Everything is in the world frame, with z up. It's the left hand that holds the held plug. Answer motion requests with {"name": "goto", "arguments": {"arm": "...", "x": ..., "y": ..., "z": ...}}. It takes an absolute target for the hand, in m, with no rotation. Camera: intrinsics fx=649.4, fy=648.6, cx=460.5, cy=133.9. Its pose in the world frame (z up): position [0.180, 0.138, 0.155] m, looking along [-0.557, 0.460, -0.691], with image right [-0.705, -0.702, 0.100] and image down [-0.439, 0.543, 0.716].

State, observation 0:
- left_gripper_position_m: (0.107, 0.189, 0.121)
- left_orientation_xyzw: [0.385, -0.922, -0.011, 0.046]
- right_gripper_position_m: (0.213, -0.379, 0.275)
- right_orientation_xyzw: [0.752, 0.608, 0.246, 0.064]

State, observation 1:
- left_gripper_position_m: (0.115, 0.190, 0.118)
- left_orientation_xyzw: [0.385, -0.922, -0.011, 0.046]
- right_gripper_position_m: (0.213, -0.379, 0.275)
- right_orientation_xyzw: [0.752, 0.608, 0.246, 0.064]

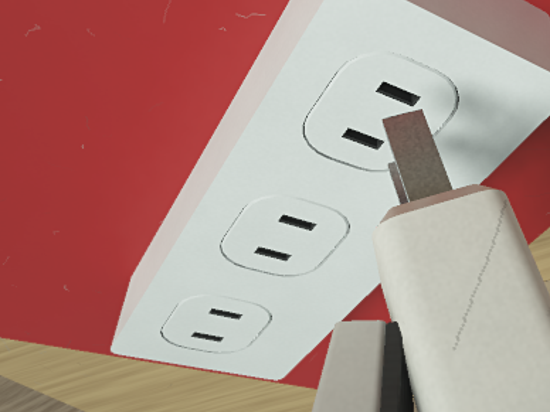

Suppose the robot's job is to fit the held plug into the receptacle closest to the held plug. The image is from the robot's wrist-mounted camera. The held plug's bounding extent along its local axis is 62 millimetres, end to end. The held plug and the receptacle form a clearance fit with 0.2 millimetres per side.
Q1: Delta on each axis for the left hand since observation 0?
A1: (0.008, 0.001, -0.003)

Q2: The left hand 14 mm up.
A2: {"name": "goto", "arguments": {"arm": "left", "x": 0.115, "y": 0.190, "z": 0.132}}
